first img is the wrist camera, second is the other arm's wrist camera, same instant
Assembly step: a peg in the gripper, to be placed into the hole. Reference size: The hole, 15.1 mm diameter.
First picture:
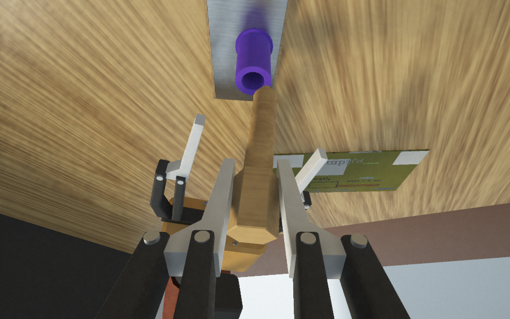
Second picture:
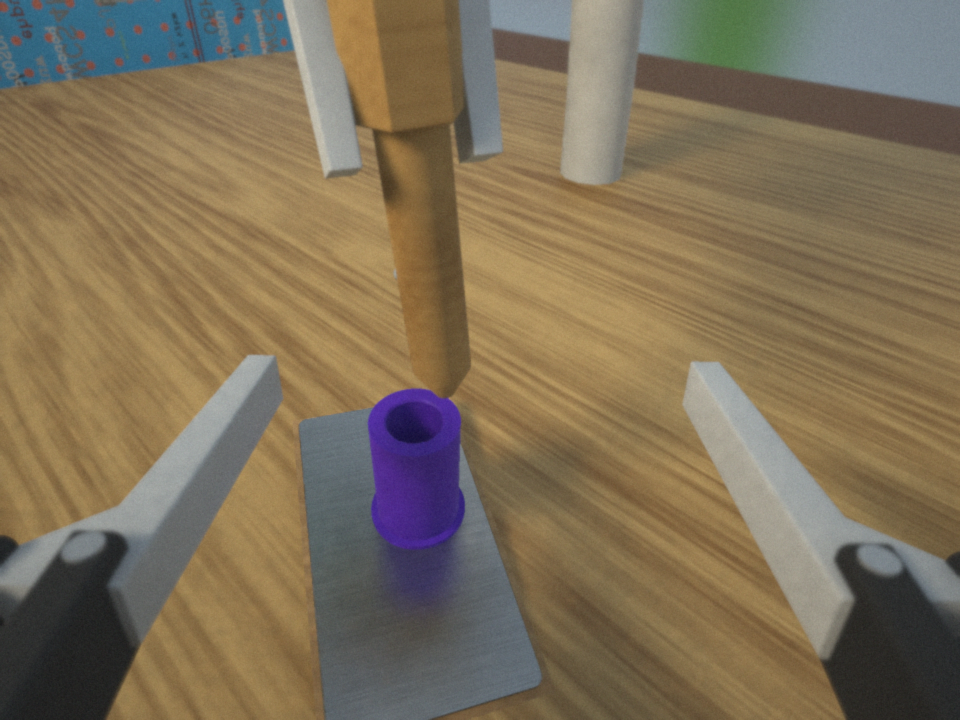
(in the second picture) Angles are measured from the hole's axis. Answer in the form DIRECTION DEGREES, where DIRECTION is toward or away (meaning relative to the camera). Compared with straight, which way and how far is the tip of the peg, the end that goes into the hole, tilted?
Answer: toward 4

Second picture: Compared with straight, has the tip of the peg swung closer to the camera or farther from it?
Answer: closer

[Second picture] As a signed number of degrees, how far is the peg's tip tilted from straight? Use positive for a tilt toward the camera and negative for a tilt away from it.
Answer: +4°

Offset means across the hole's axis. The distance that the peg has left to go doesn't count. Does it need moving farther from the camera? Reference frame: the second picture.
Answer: No.

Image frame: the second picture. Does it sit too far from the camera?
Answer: Yes.

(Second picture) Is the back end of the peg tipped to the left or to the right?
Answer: left

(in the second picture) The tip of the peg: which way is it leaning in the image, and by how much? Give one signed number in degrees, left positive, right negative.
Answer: -6°

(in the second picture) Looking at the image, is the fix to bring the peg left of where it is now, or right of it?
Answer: The fix is to bring it left.
